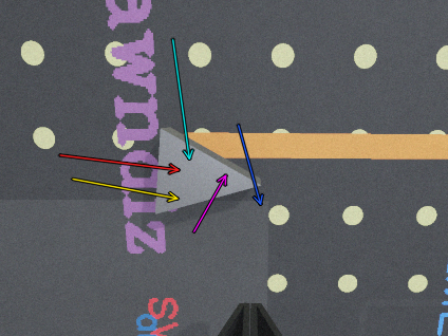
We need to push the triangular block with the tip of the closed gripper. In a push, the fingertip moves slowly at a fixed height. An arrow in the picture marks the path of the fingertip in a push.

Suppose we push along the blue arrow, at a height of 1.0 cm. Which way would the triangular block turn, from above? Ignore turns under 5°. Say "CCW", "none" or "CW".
CW
